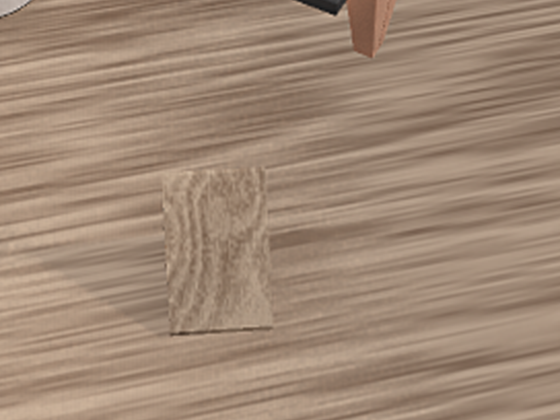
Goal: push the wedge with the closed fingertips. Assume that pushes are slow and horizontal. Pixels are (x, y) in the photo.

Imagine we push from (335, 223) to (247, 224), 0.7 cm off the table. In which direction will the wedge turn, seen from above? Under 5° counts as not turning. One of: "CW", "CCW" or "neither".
CCW
